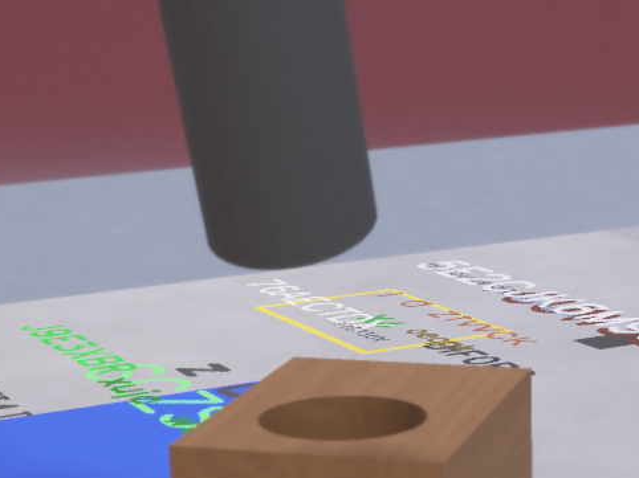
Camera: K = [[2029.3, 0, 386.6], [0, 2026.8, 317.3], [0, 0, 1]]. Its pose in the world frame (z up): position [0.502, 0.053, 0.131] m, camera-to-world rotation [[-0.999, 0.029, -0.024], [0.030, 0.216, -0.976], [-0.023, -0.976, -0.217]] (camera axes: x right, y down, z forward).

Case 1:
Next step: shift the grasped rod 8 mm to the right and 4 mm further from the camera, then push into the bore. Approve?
Not yet. Tilt the grasped rod's upper end 7.0 degrees to the right and 19.3 degrees further from the camera, pivoting on its lower end. Then make that move, and guide it straight in.
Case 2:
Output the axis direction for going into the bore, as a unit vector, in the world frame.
[0.00, 0.00, -1.00]
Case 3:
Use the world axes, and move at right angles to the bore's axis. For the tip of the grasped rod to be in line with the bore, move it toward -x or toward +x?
-x
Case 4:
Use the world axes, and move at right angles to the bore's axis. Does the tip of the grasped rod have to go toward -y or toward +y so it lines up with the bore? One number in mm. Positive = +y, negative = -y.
-4
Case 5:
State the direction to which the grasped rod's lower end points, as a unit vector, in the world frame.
[-0.12, -0.33, -0.94]
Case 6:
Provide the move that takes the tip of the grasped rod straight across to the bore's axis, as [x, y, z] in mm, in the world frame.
[-7.6, -3.8, 0.0]
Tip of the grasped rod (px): [291, 225]
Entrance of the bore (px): [342, 417]
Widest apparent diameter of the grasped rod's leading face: 172 px
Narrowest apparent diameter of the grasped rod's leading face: 83 px
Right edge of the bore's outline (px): [427, 414]
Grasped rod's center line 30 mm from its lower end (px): [262, 62]
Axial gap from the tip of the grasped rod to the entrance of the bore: 35 mm
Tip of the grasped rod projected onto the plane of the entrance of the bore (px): [298, 424]
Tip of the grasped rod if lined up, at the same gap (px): [336, 219]
